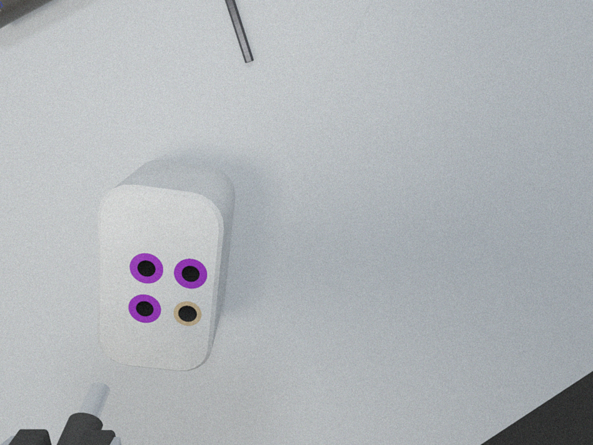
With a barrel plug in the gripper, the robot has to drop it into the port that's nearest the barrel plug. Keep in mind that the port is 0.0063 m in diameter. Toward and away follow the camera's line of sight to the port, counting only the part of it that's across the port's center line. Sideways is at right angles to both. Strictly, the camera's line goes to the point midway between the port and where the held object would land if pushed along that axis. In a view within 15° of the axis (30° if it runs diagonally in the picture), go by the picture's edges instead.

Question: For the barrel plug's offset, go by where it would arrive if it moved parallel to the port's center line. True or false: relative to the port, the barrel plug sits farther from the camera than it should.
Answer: True
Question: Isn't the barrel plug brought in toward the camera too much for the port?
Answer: No
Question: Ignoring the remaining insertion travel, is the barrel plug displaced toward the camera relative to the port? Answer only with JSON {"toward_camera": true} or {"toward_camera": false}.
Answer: {"toward_camera": false}
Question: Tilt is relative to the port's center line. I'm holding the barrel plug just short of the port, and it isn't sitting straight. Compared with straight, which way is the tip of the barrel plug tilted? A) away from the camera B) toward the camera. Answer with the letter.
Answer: B
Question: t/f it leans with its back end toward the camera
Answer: false
